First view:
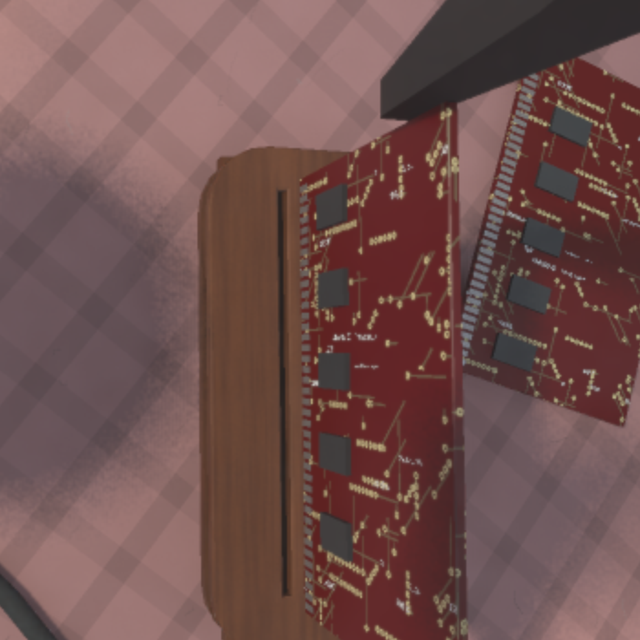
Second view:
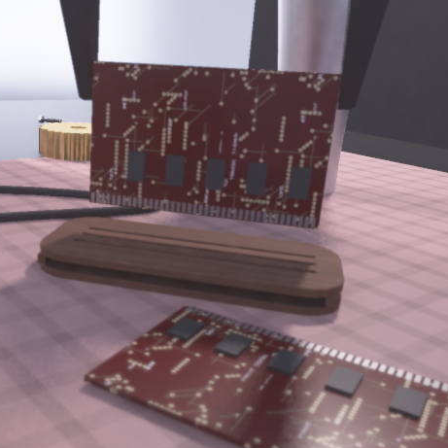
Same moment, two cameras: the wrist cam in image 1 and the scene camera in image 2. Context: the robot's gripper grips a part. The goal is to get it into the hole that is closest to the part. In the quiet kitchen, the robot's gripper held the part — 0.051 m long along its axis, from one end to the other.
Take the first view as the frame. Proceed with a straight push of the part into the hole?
Yes. It's lined up and straight, so slide it straight in.
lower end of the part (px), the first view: (305, 393)
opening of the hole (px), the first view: (285, 391)
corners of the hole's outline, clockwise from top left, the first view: (278, 196), (287, 197), (292, 588), (283, 589)
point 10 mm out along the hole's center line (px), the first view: (304, 394)
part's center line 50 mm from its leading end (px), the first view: (456, 412)
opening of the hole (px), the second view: (196, 241)
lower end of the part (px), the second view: (198, 214)
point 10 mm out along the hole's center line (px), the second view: (198, 215)
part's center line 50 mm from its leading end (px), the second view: (211, 69)
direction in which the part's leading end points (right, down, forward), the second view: [-0.04, 0.95, 0.31]
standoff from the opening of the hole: 10.2 mm
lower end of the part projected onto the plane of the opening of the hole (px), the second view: (196, 241)
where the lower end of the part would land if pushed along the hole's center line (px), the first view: (286, 391)
